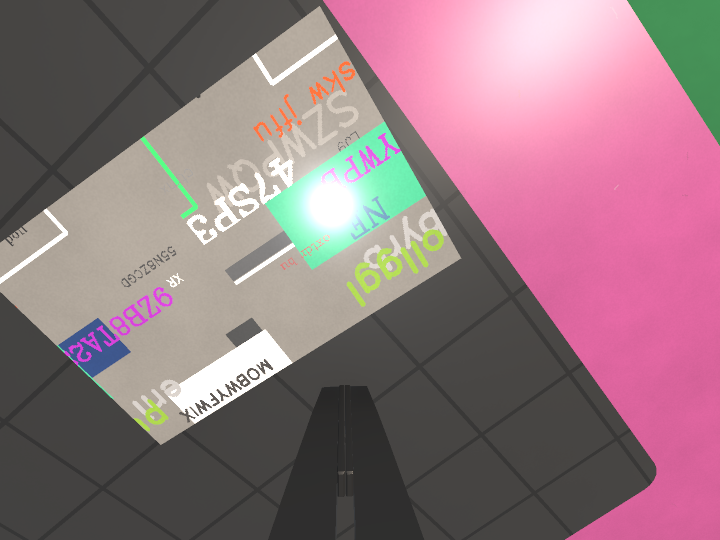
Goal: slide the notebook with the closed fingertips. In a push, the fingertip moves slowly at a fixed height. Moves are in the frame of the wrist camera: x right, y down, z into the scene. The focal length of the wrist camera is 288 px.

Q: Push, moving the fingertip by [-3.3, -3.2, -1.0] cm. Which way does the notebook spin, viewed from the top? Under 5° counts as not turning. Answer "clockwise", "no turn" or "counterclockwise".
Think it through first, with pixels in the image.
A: The push goes from [344, 393] to [254, 319].
In the image, it goes mostly left.
The center of mass is at [233, 257].
The push's line passes below the center of mass.
Pushing left, below the center of mass, turns it clockwise.
Answer: clockwise
